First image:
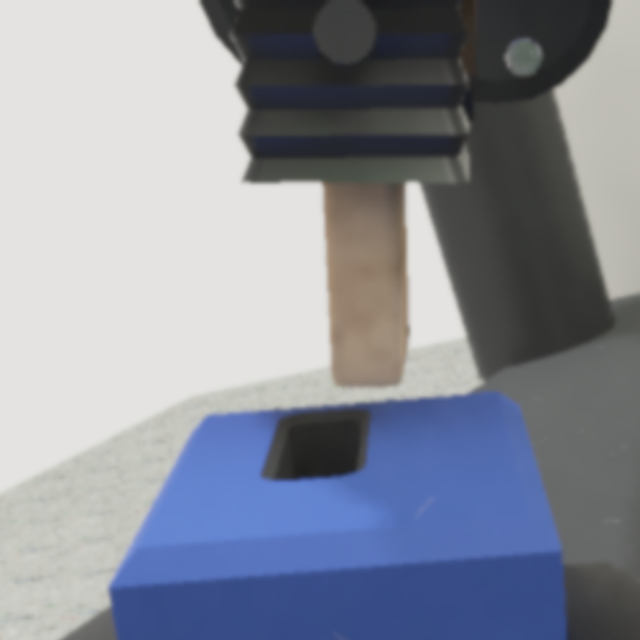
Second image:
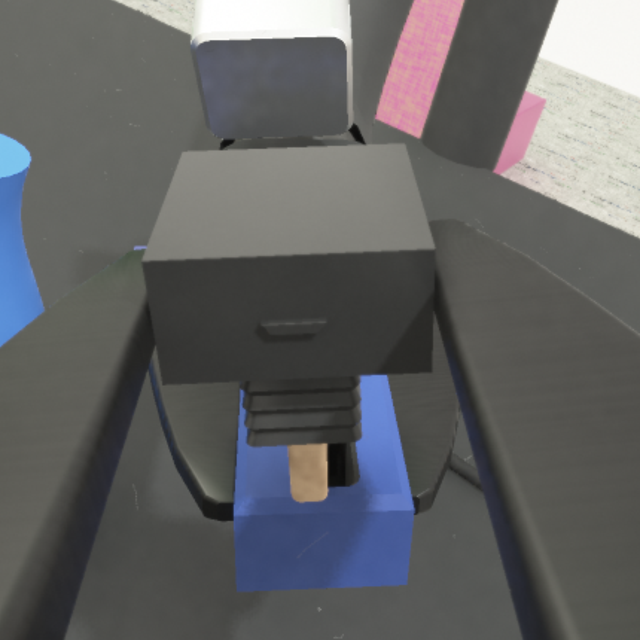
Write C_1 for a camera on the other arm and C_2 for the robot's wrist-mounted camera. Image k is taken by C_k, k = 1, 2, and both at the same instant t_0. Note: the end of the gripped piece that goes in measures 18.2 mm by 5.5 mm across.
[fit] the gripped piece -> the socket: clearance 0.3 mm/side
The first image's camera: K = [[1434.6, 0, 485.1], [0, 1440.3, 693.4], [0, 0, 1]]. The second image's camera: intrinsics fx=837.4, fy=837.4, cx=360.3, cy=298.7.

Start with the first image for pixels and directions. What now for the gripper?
Swing the gripped piece's rear end 4° to the left, pivoting on its tip. Roll it 2° anticlockwise, as seen from its rear end. Shift the gripped piece 5 mm to the left and 8 mm toward the viewer. Then slide it straight in.
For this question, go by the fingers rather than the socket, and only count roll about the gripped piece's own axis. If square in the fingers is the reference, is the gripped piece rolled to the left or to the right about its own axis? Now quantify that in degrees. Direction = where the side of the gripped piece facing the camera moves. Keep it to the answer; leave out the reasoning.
0°
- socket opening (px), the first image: (319,442)
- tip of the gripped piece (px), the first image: (373,363)
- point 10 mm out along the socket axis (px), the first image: (303,309)
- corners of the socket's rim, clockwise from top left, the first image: (288,415), (362,409), (354,473), (268,480)
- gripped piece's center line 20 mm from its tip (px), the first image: (363,97)
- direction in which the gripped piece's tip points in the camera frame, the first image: [0.00, 0.91, 0.41]
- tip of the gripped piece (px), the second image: (309,462)
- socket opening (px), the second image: (333,445)
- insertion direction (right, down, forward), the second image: [-0.04, 0.87, 0.49]
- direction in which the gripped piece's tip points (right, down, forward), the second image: [0.02, 0.86, 0.50]
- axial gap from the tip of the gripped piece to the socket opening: 4 mm
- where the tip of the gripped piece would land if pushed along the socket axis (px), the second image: (309,481)
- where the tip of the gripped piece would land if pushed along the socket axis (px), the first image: (378,410)
